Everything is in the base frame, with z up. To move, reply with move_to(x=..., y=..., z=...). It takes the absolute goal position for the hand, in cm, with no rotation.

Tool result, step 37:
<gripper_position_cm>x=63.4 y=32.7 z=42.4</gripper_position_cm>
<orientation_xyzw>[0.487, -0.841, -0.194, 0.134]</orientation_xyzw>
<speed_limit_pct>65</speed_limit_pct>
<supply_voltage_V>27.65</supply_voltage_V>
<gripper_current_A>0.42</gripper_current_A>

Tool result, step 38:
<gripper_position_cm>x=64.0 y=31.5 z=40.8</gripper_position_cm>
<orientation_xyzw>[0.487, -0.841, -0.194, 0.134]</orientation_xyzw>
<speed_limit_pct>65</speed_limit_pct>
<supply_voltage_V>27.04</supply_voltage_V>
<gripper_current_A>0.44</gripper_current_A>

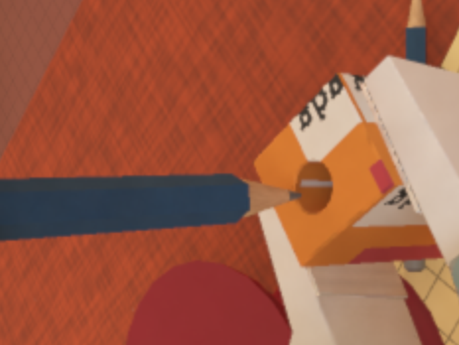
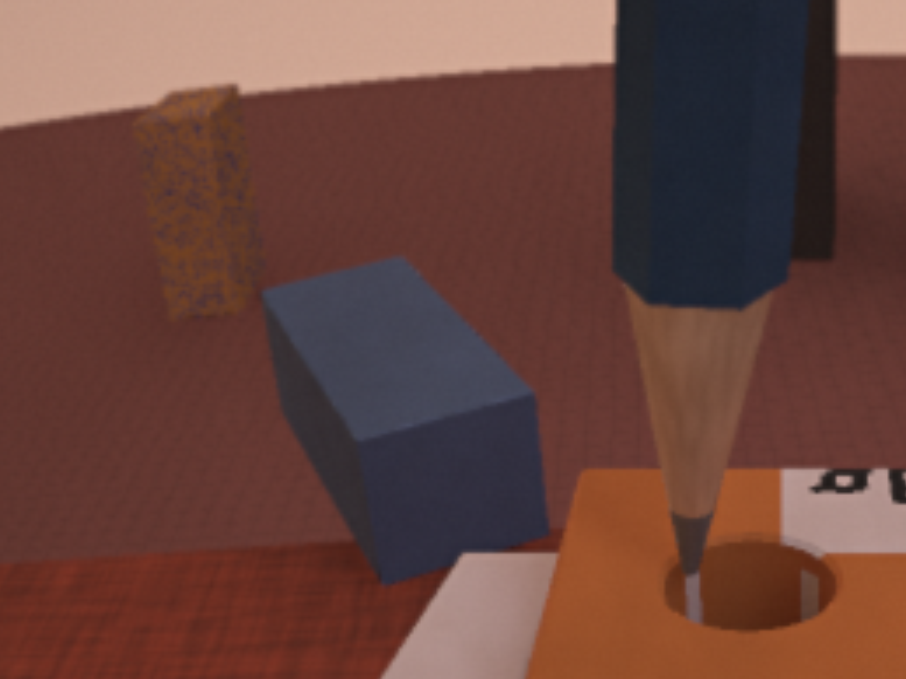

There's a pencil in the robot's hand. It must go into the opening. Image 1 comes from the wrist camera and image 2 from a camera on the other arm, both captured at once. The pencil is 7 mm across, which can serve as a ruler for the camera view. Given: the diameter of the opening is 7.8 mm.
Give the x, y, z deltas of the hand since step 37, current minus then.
x=0.6 y=-1.2 z=-1.6
